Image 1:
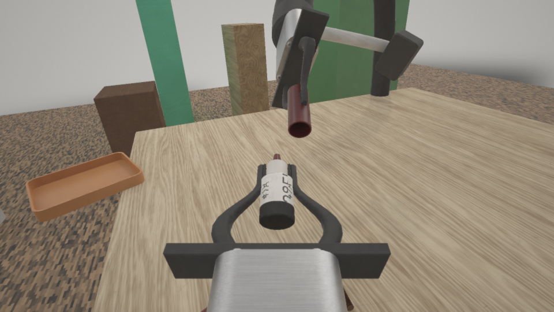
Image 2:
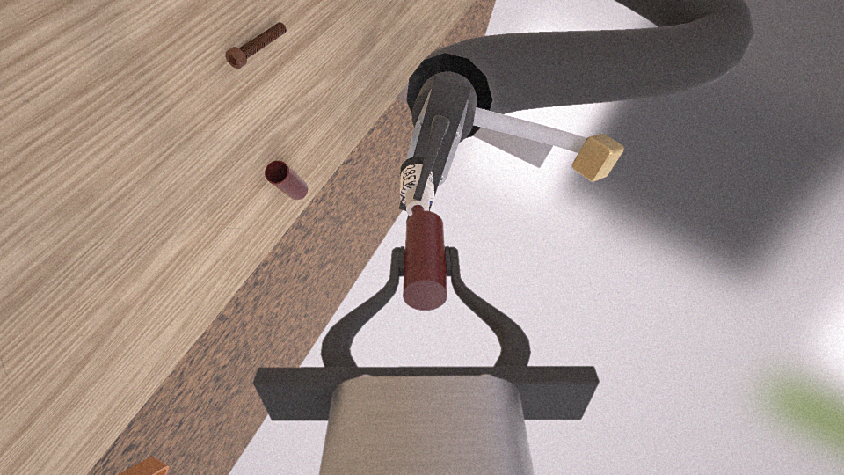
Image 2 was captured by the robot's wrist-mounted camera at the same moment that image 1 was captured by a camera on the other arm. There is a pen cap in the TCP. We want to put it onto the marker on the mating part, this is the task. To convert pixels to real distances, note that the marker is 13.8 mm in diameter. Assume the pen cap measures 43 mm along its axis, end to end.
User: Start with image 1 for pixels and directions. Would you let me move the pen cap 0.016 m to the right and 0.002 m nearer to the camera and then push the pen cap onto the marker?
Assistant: Not yet. That move goes the wrong way. Swing the pen cap's tail end 2° nearer to the camera, pivoting on its leading end. Move the pen cap 0.016 m to the left and 0.002 m nearer to the camera. Then slide it straight on.

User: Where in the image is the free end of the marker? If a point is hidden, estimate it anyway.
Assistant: (277, 155)

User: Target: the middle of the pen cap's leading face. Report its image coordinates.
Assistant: (299, 130)

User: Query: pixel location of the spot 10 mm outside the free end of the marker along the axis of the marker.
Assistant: (277, 144)

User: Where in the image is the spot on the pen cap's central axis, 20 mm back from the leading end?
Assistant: (298, 111)

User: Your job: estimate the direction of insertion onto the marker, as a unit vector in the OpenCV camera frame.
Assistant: [0.00, 0.78, -0.63]

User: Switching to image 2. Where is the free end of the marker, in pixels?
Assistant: (418, 219)

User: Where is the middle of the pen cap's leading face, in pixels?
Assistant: (424, 225)

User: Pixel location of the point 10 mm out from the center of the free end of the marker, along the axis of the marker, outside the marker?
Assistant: (418, 231)

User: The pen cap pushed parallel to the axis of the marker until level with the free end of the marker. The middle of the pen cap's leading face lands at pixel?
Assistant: (423, 193)

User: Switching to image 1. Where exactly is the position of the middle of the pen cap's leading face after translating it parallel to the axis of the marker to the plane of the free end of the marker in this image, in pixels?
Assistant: (301, 156)

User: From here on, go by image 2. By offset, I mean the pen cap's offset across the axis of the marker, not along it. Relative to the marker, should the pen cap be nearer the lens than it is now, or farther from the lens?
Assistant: Farther

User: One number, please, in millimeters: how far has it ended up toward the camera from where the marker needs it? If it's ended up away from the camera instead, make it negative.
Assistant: +16 mm
